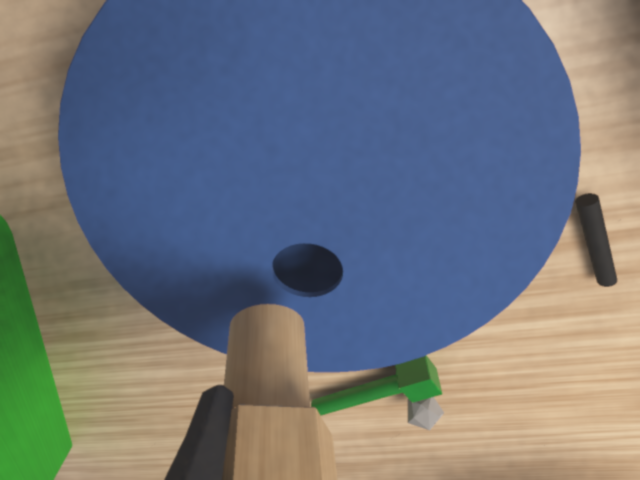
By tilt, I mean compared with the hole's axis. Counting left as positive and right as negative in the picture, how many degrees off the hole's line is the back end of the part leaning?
-9°
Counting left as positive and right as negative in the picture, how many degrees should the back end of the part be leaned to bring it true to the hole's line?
9°
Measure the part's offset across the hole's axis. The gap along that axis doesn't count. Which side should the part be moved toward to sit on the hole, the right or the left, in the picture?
right
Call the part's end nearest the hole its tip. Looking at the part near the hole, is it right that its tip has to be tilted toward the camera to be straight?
No
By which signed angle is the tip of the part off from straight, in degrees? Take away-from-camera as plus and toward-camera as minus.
-4°
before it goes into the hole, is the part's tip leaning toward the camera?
yes
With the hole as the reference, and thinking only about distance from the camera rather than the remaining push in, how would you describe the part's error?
Further from the camera than the target
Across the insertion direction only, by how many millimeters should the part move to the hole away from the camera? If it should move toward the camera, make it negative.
-11.2 mm
